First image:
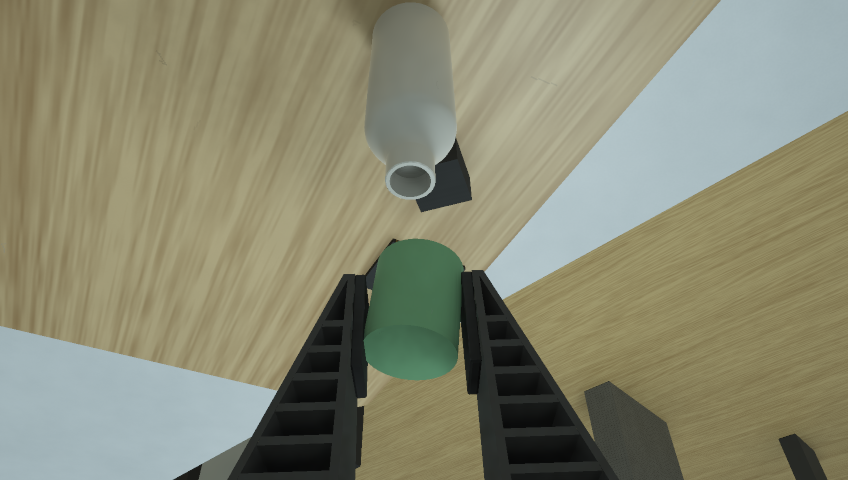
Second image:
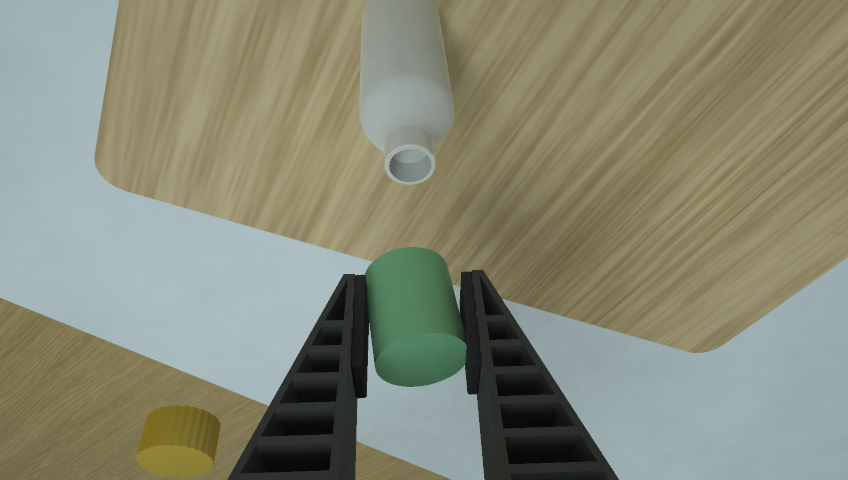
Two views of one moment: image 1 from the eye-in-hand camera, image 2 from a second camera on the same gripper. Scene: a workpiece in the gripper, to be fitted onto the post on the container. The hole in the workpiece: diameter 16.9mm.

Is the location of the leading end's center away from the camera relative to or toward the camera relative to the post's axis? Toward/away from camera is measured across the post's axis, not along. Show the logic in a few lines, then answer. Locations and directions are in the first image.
The first image: leading end at [420, 268], post at [410, 181]
The second image: leading end at [406, 275], post at [410, 165]
Let g be the gap along the axis, d the offset away from the first image's camera, and s the offset to the right in the first image
s ≈ 2.7 mm
In the first image it looks 21.3 mm out along the axis: 0.65 g + 0.76 d - 0.01 s = 21.3
In the second image it looks 27.2 mm out along the axis: 0.63 g - 0.77 d - 0.03 s = 27.2
Solving: g = 37.9 mm, d = -4.4 mm
So: toward
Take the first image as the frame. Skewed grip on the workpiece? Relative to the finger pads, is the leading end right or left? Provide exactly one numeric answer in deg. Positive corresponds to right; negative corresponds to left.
7
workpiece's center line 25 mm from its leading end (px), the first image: [409, 352]
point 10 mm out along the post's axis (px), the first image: [410, 204]
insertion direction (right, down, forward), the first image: [-0.01, -0.72, 0.69]
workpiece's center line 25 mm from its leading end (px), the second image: [422, 359]
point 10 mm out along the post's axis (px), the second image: [411, 188]
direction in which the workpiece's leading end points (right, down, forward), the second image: [-0.16, -0.72, 0.68]
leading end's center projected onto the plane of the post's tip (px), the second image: [401, 177]
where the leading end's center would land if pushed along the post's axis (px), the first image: [419, 170]
